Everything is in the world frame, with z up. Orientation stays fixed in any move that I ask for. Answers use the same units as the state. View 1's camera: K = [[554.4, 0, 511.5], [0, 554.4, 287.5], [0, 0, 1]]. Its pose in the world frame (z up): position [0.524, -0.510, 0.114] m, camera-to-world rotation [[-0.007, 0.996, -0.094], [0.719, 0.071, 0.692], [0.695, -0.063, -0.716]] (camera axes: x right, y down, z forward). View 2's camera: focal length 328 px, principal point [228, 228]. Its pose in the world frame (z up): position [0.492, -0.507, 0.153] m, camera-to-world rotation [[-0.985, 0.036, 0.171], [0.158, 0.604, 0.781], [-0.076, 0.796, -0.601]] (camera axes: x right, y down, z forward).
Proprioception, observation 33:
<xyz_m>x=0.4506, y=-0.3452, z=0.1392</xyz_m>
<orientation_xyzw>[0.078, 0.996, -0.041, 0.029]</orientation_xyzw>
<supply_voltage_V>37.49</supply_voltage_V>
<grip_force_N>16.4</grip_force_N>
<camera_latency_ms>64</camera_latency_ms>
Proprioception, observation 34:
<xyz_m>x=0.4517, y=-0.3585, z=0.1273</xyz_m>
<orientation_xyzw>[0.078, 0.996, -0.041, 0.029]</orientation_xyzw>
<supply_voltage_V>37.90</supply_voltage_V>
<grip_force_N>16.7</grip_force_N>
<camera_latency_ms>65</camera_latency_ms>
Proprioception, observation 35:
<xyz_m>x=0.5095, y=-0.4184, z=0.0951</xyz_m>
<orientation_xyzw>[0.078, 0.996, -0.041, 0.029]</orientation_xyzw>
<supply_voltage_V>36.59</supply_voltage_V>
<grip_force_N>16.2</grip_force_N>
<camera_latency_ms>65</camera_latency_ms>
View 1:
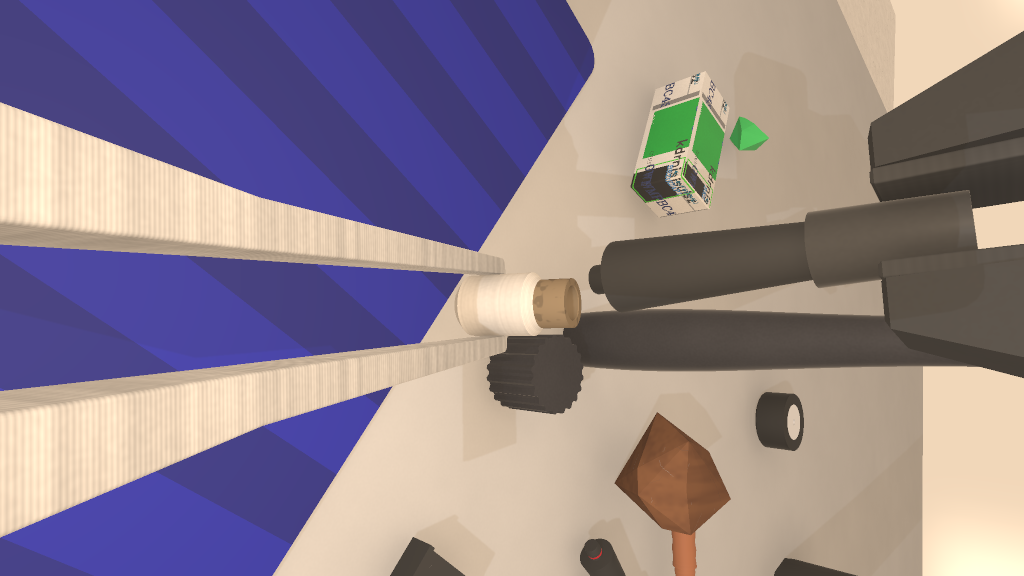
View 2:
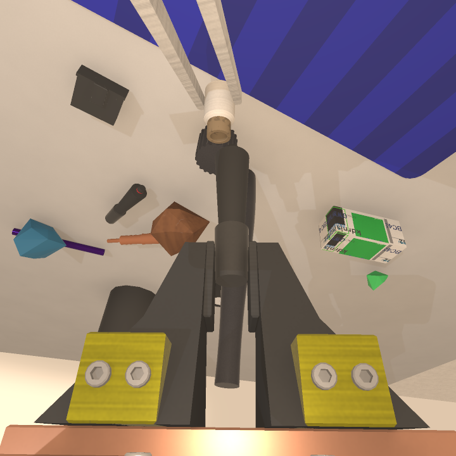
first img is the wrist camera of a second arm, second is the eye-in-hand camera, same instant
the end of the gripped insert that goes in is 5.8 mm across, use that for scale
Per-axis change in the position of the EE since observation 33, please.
x=0.0589, y=-0.0732, z=-0.0441
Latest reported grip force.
16.2 N
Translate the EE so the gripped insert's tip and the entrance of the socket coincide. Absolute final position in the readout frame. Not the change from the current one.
x=0.5143, y=-0.4237, z=0.0936
